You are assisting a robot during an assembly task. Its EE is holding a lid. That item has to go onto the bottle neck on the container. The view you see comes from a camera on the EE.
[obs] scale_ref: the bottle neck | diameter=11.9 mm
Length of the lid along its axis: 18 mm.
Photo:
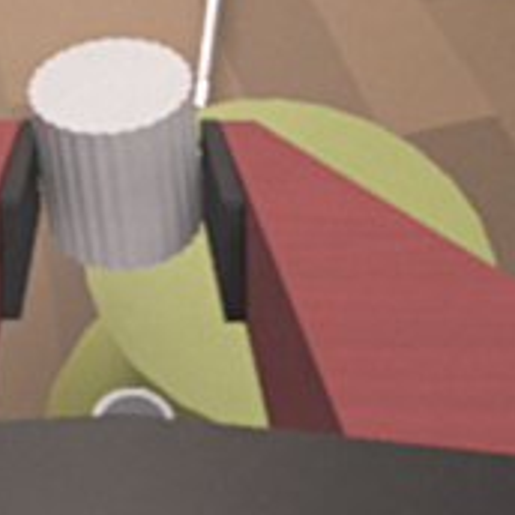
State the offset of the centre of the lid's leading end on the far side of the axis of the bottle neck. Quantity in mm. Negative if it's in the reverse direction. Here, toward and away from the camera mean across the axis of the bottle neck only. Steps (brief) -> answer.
Bottom at x=126, y=215, bottle neck at x=133, y=427
Gap along the axis ≈ 44.1 mm
Pushed straight on, it lands at x=128, y=426
Its miss has a component of 0.8 px to the far side
Scale that way ≈ 6.99 px/mm
Offset = 0.8 / 6.99 = 0.1 mm
So: +0.1

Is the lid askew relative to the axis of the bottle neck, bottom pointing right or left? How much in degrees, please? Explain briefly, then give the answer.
Bottom at x=126, y=215
10 mm back along its center line: x=117, y=145
If it were straight, that would be at x=125, y=157
The difference has a component of 8.4 px left
At about 8.84 px/mm, that's 8.4 / 8.84 = 1.0 mm
Its top leans asin(1.0 / 10) = 6° that way, so its bottom points right
So: 6° right

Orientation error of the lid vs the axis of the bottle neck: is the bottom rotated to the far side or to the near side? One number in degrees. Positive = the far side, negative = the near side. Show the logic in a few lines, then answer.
If it were straight, the lid would be seen about 39° from end-on
It's seen about 50° from end-on
Its top leans 50 - 39 = 11° to the far side, so its bottom points to the near side
So: -11

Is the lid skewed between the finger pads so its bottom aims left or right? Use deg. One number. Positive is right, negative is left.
+5

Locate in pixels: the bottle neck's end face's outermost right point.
x=177, y=429

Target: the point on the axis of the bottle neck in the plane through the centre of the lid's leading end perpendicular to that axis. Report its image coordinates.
x=132, y=216

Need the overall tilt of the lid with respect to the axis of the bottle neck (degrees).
13
